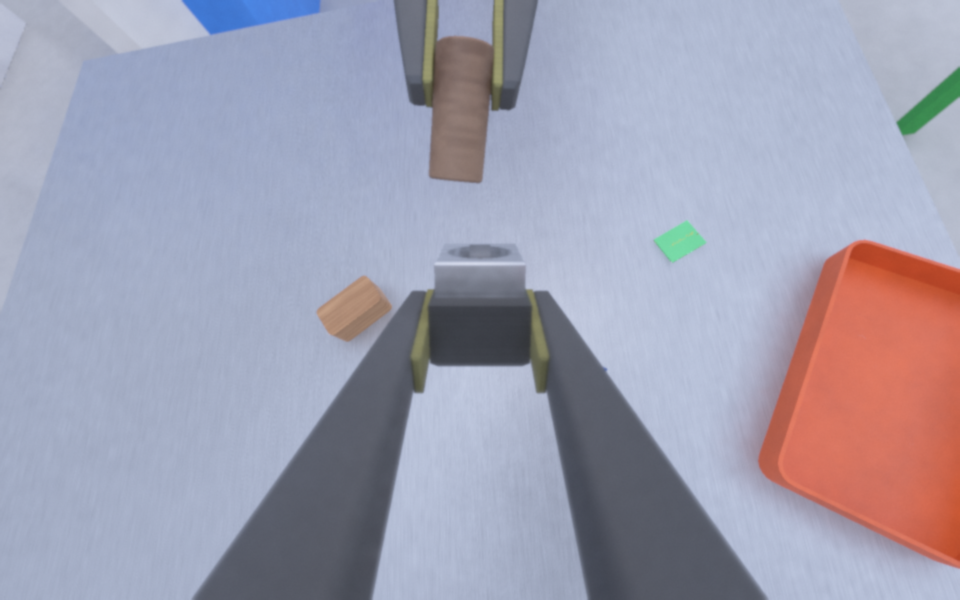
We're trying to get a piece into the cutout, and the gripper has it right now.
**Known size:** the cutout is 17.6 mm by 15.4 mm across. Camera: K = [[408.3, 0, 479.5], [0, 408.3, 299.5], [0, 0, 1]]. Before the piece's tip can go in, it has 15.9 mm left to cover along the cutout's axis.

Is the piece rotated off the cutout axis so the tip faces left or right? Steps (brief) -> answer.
Tip at (455, 180)
20 mm back along its center line: (462, 92)
If it were straight, that would be at (453, 92)
The difference has a component of 8.3 px right
At about 4.26 px/mm, that's 8.3 / 4.26 = 1.9 mm
Its back end leans asin(1.9 / 20) = 5° that way, so its tip points left
=> Left
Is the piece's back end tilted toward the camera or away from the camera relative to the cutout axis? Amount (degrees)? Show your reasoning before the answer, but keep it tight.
Tip at (455, 180)
20 mm back along its center line: (462, 92)
If it were straight, that would be at (453, 92)
The difference has a component of 0.2 px away from the camera
At about 0.76 px/mm, that's 0.2 / 0.76 = 0.3 mm
Its back end leans asin(0.3 / 20) = 1° that way, so its tip points toward the camera
=> Away, 1°
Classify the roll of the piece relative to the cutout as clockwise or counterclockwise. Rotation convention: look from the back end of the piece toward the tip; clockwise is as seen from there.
Counterclockwise
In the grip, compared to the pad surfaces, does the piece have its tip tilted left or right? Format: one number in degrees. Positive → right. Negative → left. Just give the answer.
-3
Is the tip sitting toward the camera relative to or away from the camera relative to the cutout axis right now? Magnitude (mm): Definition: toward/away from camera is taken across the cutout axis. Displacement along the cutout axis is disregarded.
Away, 10.8 mm
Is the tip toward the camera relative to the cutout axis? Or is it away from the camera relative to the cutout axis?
Away
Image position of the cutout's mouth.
(480, 251)
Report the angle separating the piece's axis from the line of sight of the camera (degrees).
89°
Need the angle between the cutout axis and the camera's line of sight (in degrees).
79°
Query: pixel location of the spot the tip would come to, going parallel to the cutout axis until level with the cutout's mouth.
(456, 244)
